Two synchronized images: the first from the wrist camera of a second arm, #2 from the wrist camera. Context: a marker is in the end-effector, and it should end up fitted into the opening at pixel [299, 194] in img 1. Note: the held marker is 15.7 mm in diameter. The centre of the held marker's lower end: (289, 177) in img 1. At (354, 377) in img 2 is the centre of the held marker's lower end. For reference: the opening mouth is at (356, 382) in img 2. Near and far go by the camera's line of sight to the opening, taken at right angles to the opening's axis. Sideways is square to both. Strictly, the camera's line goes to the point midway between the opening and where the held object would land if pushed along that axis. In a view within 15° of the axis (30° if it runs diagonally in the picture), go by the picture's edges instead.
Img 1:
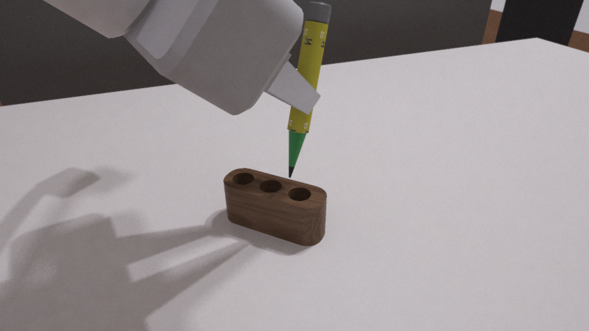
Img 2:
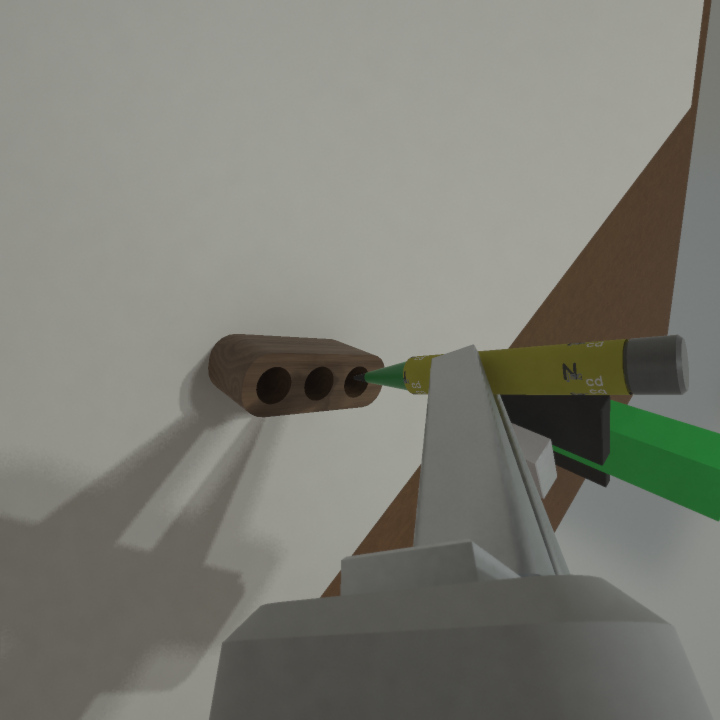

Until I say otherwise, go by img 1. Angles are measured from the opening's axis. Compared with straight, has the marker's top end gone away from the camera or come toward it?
Away
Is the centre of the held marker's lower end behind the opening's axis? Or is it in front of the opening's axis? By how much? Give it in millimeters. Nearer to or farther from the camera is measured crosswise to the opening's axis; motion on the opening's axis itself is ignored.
behind, 9.3 mm
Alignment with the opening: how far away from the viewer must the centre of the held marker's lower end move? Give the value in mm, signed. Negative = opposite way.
-9.3
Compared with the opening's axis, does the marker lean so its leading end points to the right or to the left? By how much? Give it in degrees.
left, 10°
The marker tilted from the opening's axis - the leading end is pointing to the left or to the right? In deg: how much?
left, 10°
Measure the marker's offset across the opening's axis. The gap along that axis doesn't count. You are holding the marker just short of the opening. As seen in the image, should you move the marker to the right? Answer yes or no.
Yes
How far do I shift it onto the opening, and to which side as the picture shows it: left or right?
7.2 mm to the right
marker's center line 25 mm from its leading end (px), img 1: (295, 144)
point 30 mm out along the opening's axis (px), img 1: (299, 159)
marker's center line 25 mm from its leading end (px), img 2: (394, 376)
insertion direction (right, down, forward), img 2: [-0.66, -0.27, 0.70]
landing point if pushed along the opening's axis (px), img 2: (343, 372)
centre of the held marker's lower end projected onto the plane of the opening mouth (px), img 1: (289, 186)
